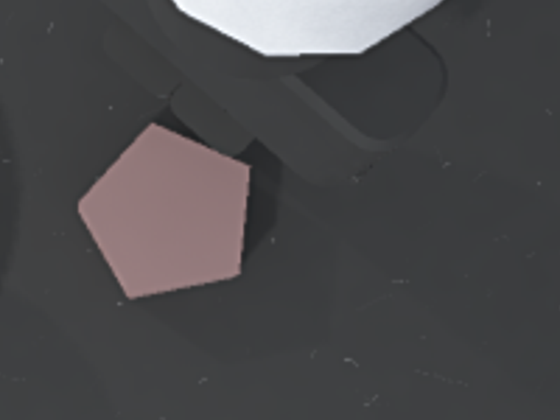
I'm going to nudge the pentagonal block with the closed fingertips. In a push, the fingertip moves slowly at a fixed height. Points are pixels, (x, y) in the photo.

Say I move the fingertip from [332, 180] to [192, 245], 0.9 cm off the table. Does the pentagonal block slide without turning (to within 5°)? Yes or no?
No
